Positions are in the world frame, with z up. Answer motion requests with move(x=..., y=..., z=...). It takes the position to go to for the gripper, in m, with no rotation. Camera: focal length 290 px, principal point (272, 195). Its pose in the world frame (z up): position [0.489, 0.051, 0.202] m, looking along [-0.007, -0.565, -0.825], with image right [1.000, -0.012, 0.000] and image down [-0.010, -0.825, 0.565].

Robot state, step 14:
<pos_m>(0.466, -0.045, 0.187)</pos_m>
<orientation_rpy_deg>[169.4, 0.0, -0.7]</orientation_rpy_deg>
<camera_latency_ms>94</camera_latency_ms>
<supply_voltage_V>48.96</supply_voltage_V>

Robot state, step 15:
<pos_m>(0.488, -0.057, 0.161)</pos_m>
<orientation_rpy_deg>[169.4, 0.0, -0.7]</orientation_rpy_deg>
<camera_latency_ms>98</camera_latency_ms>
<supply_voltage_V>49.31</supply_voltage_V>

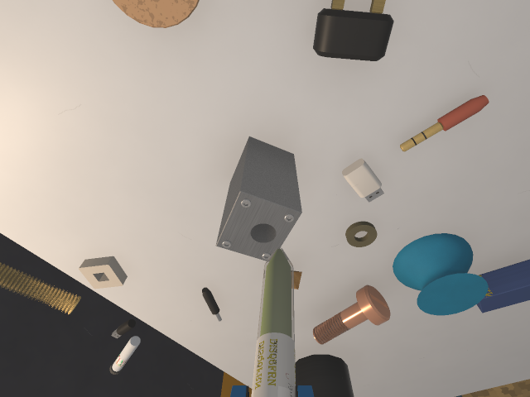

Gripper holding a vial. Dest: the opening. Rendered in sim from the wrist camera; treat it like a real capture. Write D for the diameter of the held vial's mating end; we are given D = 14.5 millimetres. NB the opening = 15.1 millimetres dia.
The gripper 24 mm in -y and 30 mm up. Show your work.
Now at (0.488, -0.057, 0.161)
Move by (0.000, -0.024, 0.030)
x: 0.488 + 0.000 = 0.488
y: -0.057 - 0.024 = -0.081
z: 0.161 + 0.030 = 0.191
Answer: move(x=0.488, y=-0.081, z=0.191)
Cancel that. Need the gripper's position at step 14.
(0.466, -0.045, 0.187)
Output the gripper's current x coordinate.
0.488
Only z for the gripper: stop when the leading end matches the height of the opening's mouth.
move(x=0.488, y=-0.057, z=0.144)
